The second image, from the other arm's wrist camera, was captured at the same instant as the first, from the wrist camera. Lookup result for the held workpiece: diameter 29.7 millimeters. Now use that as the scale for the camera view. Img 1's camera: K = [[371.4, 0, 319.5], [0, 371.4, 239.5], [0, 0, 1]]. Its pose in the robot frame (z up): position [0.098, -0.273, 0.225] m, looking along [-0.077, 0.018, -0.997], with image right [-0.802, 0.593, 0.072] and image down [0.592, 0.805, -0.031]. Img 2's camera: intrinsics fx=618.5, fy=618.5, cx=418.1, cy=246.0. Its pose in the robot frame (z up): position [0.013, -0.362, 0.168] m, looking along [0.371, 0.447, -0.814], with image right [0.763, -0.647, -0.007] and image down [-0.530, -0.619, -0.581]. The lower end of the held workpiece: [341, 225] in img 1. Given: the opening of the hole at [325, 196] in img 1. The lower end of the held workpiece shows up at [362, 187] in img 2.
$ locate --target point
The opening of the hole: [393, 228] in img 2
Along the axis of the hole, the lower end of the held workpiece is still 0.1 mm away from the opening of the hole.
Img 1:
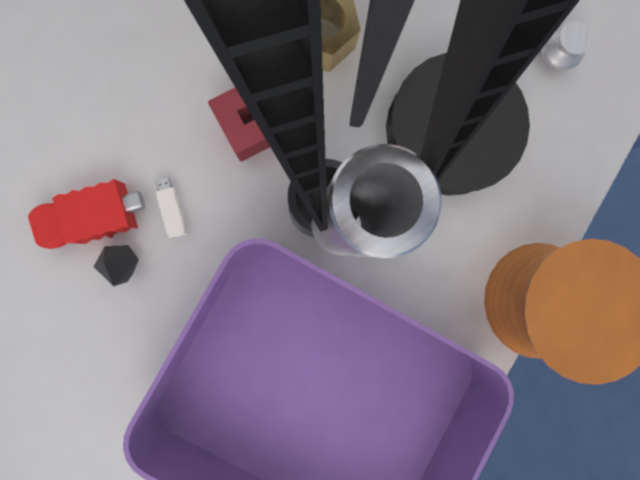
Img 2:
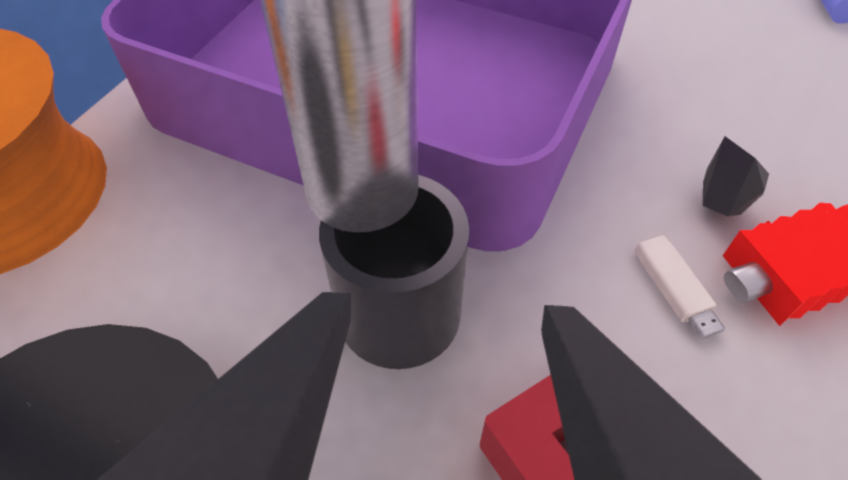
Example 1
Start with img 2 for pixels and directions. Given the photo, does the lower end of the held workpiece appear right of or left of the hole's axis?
Left
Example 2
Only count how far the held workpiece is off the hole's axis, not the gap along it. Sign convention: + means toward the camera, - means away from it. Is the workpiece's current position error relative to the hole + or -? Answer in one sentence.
The error is -.
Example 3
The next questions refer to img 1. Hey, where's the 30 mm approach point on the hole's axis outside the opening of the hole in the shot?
[332, 185]
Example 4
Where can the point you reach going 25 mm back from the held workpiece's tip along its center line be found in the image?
[349, 220]
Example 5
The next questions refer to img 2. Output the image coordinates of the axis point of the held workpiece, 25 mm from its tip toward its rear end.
[353, 116]
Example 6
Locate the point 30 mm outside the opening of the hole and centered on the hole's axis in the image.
[388, 143]
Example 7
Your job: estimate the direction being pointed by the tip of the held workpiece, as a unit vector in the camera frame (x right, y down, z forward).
[0.01, 0.58, 0.81]
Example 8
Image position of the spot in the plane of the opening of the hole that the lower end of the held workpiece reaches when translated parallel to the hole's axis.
[362, 187]
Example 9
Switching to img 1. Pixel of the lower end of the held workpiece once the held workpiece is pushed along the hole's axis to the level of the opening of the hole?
[341, 225]
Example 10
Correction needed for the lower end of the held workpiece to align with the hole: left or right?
Left
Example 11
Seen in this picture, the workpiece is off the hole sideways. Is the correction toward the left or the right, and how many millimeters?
Toward the left, 8 mm
